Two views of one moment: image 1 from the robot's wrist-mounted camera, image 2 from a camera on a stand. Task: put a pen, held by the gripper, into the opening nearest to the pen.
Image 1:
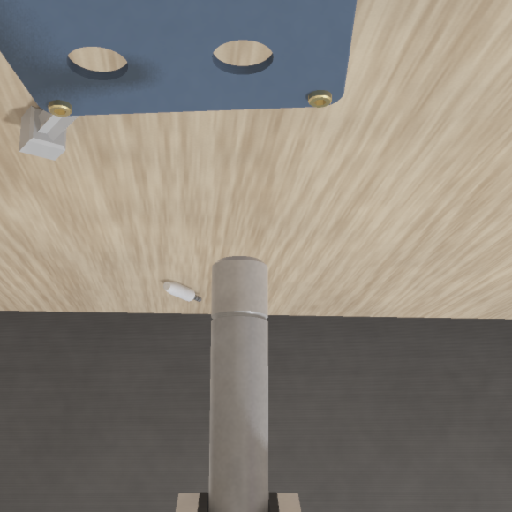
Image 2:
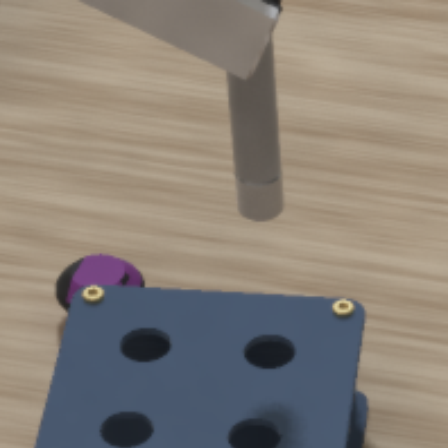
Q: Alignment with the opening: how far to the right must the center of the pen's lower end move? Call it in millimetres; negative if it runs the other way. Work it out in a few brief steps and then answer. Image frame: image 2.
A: Leading end at [261, 209], opening at [269, 351]
Gap along the axis ≈ 44.1 mm
Pushed straight in, it lands at [271, 353]
Its miss has a component of 1.3 px to the right
Scale that way ≈ 4.06 px/mm
Offset = 1.3 / 4.06 = 0.3 mm
Final answer: -0.3
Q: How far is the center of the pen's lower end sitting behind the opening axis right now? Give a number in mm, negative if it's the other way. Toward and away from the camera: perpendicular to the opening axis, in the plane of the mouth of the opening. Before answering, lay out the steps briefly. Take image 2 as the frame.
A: Image 2: leading end at [261, 209], opening at [269, 351]
Image 1: leading end at [239, 262], opening at [242, 58]
Let g be the gap along the axis, d the offset away from image 2's camera, and s the offset to the right in image 2
s ≈ 0.3 mm
In image 2 it looks 32.9 mm out along the axis: 0.76 g + 0.66 d = 32.9
In image 1 it looks -0.6 mm across the axis (right is positive): 0.97 d + 0.23 s = -0.6
Solving: g = 43.9 mm, d = -0.7 mm
Final answer: -0.7
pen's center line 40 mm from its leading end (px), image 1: [238, 470]
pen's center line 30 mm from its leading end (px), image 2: [252, 102]
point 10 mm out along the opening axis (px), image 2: [267, 320]
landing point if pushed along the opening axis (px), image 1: [239, 59]
